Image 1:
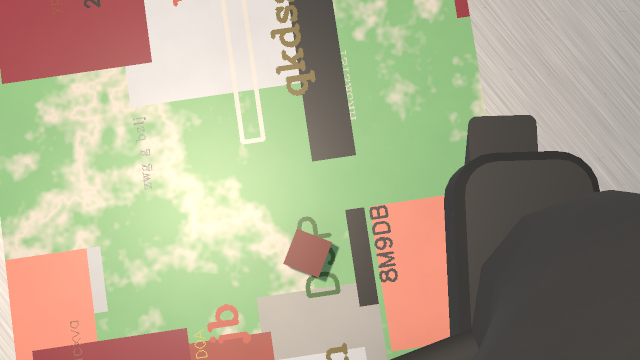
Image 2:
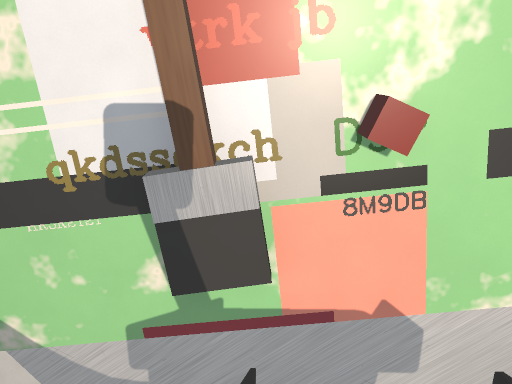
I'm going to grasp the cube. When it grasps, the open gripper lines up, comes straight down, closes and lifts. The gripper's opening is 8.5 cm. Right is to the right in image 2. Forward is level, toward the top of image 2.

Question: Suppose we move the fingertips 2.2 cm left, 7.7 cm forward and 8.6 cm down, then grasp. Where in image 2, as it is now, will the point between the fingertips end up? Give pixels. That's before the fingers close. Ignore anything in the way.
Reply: (298, 132)

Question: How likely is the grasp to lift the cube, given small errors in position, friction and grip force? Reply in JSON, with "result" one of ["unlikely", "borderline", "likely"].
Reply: {"result": "unlikely"}
